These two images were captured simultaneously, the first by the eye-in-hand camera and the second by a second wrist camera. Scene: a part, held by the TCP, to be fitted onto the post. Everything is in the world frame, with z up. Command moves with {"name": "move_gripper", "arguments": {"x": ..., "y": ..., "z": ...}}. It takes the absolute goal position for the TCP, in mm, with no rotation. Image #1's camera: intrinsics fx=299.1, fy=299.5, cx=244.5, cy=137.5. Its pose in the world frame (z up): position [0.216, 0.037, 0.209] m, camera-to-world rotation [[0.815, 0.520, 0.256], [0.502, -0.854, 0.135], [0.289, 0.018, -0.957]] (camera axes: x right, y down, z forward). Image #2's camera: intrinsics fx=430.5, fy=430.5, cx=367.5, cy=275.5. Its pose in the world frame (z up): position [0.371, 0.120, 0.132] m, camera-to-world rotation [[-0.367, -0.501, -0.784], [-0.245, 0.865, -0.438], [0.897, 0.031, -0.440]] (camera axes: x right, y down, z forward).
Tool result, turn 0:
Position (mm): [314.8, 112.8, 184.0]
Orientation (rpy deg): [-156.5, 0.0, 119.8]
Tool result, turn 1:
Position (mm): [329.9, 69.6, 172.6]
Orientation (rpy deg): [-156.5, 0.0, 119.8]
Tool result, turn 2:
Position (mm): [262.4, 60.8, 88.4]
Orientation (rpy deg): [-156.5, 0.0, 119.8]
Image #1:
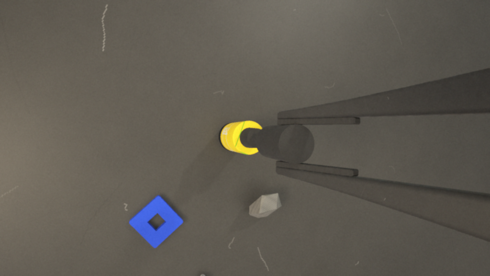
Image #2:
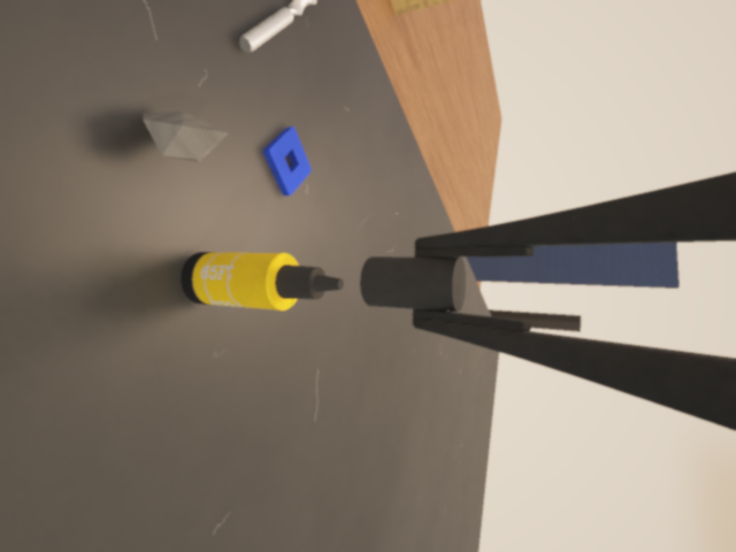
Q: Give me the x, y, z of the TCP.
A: [262.4, 60.8, 88.4]

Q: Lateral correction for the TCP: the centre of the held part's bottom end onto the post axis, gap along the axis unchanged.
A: {"name": "move_gripper", "arguments": {"x": 261.5, "y": 61.8, "z": 88.4}}

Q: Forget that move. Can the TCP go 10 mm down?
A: {"name": "move_gripper", "arguments": {"x": 262.4, "y": 60.8, "z": 78.4}}

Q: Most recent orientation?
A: [-156.5, 0.0, 119.8]

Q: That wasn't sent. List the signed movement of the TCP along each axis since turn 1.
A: [-67.5, -8.8, -84.2]
